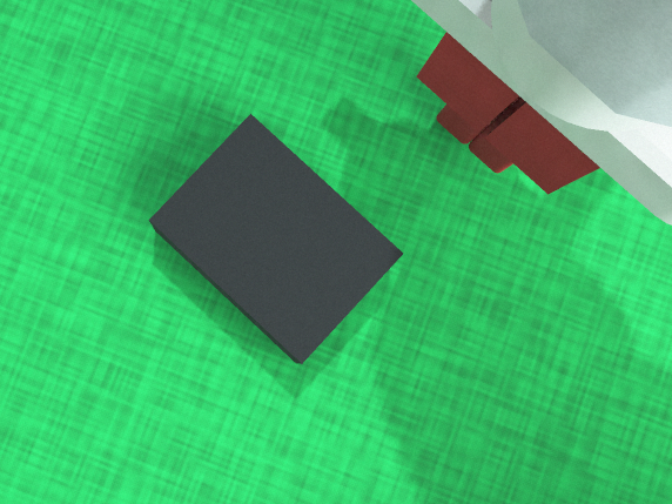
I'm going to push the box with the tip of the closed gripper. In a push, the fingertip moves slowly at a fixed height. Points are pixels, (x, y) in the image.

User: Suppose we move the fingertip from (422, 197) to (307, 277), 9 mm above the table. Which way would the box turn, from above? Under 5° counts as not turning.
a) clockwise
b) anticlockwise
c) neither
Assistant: a
